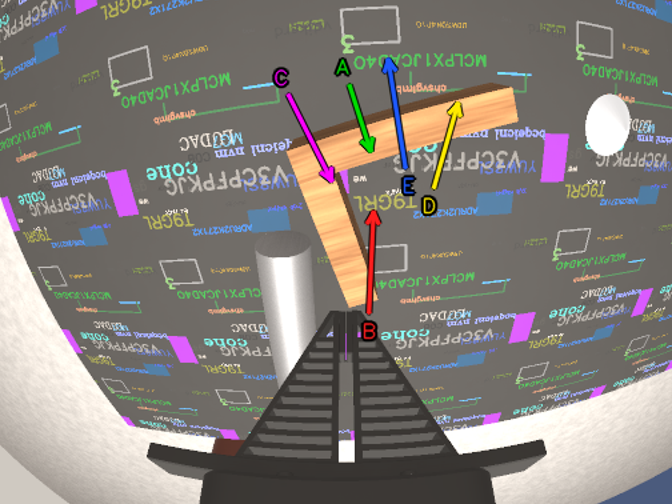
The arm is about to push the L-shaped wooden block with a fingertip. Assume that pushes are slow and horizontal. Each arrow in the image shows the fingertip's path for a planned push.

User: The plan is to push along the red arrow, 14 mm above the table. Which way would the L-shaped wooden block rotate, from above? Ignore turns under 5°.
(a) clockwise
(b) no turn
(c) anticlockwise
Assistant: b
